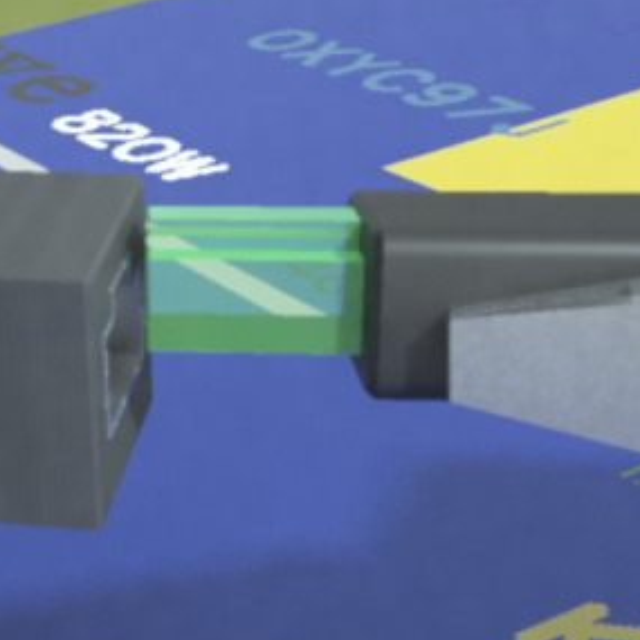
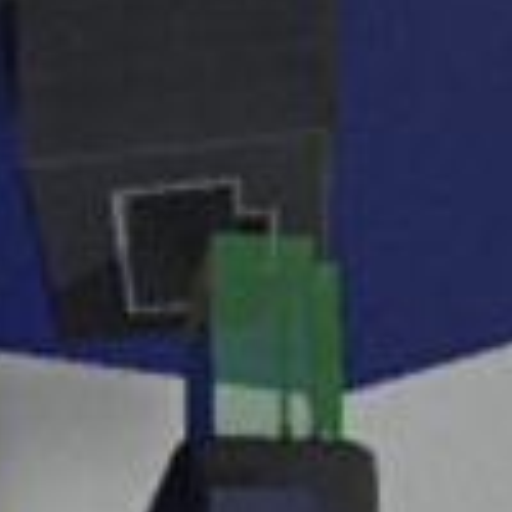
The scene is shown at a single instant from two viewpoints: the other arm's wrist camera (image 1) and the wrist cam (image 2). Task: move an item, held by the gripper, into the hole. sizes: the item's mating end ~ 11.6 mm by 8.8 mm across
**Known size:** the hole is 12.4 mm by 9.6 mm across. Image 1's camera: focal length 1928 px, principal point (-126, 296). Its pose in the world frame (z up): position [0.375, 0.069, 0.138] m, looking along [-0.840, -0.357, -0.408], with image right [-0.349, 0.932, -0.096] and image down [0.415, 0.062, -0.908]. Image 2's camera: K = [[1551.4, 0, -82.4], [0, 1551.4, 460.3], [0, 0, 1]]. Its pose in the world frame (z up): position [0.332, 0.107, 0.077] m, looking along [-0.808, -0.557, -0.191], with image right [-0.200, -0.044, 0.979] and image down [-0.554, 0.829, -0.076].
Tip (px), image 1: (144, 286)
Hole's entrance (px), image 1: (124, 346)
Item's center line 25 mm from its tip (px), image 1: (501, 292)
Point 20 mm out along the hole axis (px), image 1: (408, 361)
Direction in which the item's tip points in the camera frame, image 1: [-0.99, -0.02, 0.13]
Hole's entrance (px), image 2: (181, 249)
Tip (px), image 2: (245, 274)
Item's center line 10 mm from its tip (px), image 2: (248, 411)
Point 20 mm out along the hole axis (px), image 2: (199, 506)
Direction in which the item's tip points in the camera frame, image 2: [0.05, -0.94, 0.34]
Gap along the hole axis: 1.4 mm
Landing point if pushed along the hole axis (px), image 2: (244, 258)
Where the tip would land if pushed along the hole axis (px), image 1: (126, 286)

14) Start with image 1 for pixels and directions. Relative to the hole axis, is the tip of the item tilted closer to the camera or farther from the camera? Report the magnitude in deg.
Closer, 11°

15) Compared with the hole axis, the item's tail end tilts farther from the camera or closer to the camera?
Farther

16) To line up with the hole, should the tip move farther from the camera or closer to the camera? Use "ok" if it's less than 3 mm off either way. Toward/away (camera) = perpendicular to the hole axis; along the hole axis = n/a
ok

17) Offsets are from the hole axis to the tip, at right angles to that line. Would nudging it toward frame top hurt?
Yes

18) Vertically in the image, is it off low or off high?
High

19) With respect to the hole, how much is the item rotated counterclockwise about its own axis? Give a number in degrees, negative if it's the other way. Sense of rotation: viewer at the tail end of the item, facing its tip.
-12

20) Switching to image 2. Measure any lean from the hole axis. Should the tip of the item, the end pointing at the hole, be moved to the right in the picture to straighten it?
No

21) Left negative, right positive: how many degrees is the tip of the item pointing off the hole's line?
3°
